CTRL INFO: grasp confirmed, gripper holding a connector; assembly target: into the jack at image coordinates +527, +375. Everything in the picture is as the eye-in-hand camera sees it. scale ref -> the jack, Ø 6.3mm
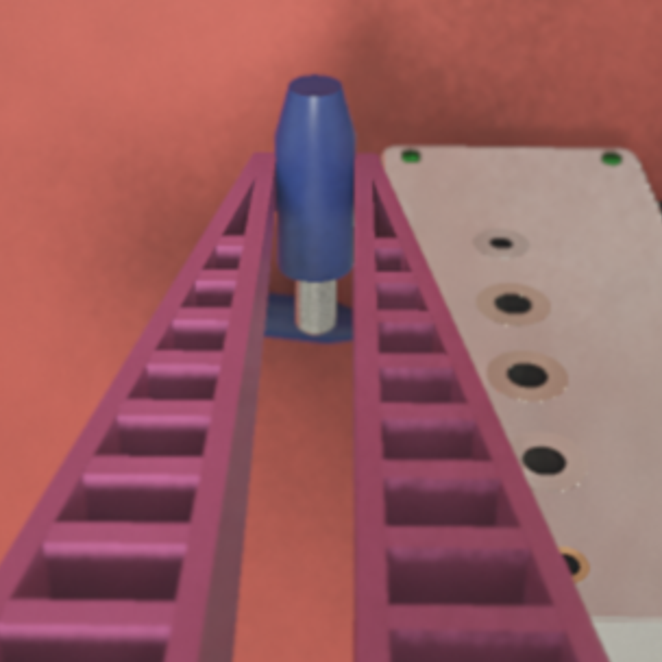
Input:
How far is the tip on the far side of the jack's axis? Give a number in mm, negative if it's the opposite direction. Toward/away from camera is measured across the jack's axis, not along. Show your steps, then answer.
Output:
Tip at (315, 326), jack at (527, 375)
Gap along the axis ≈ 8.7 mm
Pushed straight in, it lands at (315, 374)
Its miss has a component of 12.4 px to the near side
Scale that way ≈ 4.22 px/mm
Offset = 12.4 / 4.22 = 2.9 mm
Answer: -2.9
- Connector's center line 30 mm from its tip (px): (315, 139)
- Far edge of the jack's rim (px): (526, 362)
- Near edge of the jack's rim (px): (528, 388)
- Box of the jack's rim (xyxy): [505, 362, 548, 388]
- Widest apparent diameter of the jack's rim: 43 px
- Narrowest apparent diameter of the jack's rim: 26 px
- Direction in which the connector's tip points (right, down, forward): [-0.01, 0.87, 0.49]
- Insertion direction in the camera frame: [-0.01, 0.87, 0.49]
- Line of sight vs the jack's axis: 53°
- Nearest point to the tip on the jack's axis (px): (532, 327)
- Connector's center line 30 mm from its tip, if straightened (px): (315, 139)
